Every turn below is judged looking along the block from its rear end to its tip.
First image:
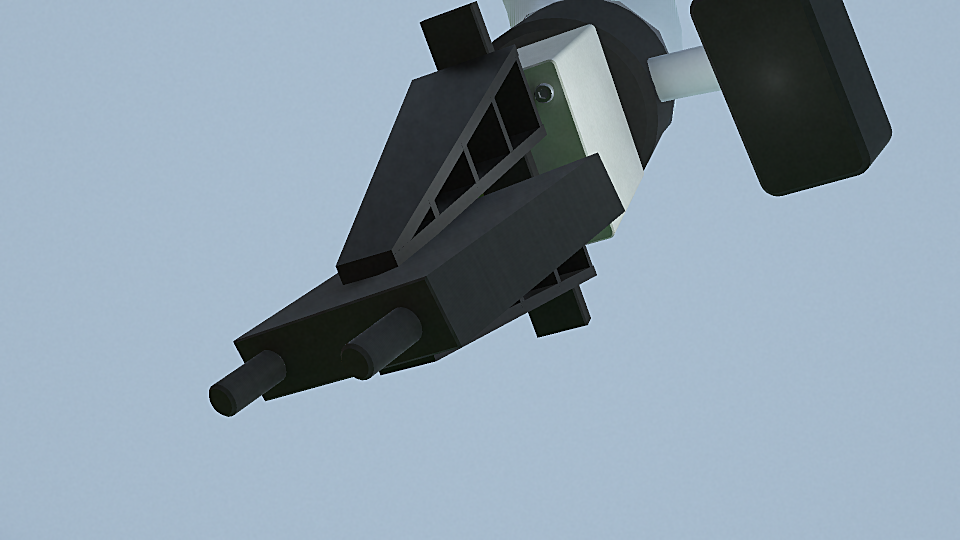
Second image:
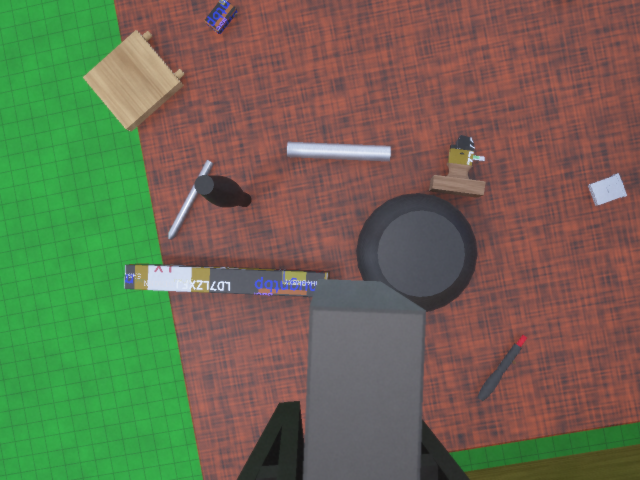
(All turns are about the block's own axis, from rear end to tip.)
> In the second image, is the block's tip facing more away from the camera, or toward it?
away
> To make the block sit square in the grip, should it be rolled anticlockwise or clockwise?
anticlockwise
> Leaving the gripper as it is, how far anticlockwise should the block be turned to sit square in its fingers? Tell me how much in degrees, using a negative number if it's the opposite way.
7
